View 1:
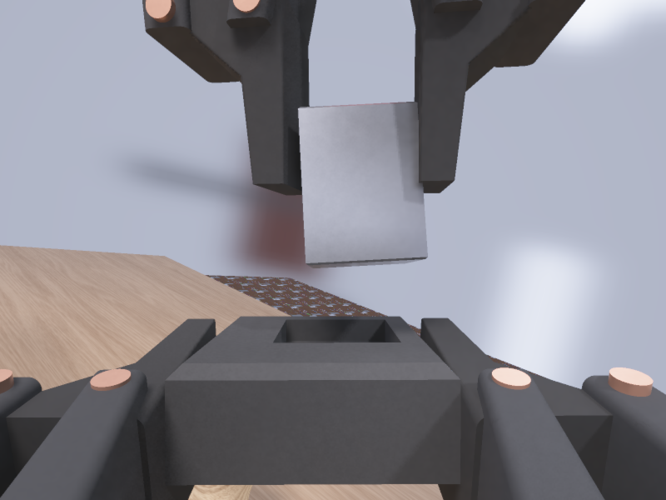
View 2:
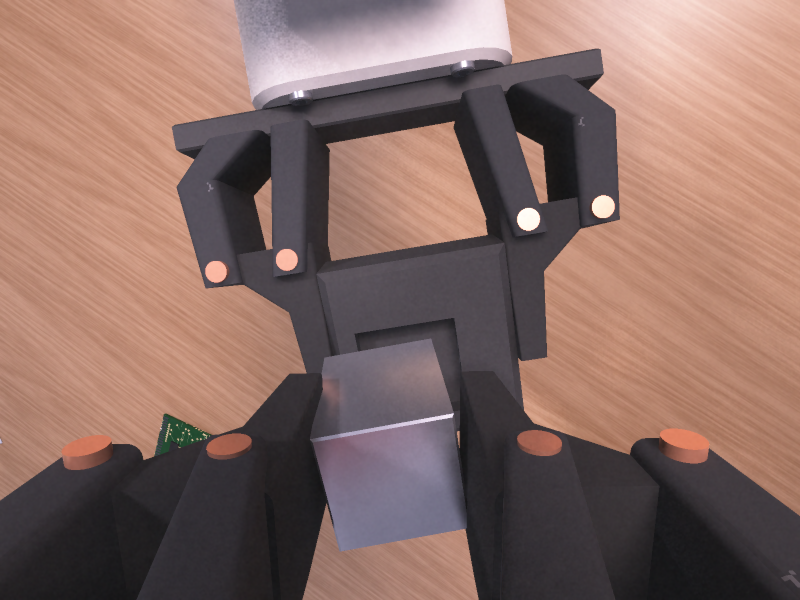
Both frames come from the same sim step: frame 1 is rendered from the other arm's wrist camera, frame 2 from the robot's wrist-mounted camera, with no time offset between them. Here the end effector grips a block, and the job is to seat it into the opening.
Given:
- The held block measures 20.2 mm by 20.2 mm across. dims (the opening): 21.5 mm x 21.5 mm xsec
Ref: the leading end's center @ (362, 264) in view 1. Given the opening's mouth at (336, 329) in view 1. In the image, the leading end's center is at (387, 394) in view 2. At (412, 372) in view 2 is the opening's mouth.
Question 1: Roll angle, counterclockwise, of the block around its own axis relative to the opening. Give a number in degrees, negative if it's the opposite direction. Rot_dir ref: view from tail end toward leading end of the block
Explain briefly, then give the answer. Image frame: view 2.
Across its leading end, its midline runs from (335, 403) to (438, 384)
Matched to the opening, that would run from (335, 403) to (438, 384)
So it's rolled about 0°
Final answer: 0

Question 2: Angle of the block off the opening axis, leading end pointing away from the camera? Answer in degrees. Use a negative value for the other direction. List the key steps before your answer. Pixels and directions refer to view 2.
If it were straight, the block would be seen about 25° from end-on
It's seen about 29° from end-on
Its tail end leans 29 - 25 = 4° farther from the camera, so its leading end points closer to the camera
Final answer: -4

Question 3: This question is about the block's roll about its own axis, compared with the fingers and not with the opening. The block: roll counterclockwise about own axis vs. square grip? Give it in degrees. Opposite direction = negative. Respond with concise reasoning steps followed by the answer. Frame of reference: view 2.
Across its leading end, its midline runs from (335, 403) to (438, 384)
Square in the fingers, that would run from (334, 396) to (438, 391)
So it's rolled about 9° counterclockwise
Final answer: 9

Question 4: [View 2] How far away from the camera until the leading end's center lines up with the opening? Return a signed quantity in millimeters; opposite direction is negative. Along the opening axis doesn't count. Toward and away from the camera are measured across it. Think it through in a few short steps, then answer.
View 2: leading end at (387, 394), opening at (412, 372)
View 1: leading end at (362, 264), opening at (336, 329)
Let g be the gap along the axis, d the offset away from view 2's camera, and s the offset to the right in view 2
s ≈ -5.1 mm
In view 2 it looks 3.9 mm out along the axis: 0.39 g + 0.92 d + 0.05 s = 3.9
In view 1 it looks 12.1 mm out along the axis: 0.98 g + 0.2 d + 0.03 s = 12.1
Solving: g = 12.7 mm, d = -0.9 mm
Final answer: 0.9

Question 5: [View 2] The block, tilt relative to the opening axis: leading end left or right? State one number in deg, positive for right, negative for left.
-4

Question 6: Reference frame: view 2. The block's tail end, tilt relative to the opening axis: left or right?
right
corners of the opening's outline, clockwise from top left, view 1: (286, 319), (384, 319), (401, 342), (272, 342)
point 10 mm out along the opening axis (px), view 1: (336, 277)
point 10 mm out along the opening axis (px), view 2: (413, 391)
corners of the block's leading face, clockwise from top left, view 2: (324, 356), (430, 337), (445, 429), (346, 446)
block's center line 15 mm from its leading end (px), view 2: (390, 439)
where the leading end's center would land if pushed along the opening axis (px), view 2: (388, 369)
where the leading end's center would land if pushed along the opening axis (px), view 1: (362, 331)

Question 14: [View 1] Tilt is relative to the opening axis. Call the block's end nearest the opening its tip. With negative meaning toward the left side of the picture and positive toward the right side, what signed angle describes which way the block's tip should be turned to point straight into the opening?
-3°
